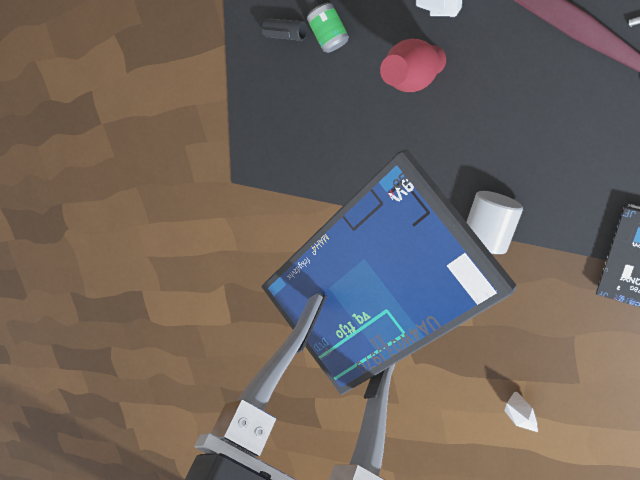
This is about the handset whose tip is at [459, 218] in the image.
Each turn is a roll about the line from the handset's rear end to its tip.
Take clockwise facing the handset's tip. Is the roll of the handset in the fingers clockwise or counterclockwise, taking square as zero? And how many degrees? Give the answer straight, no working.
Clockwise, 28°

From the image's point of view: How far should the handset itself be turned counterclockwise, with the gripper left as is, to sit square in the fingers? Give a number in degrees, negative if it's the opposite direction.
28
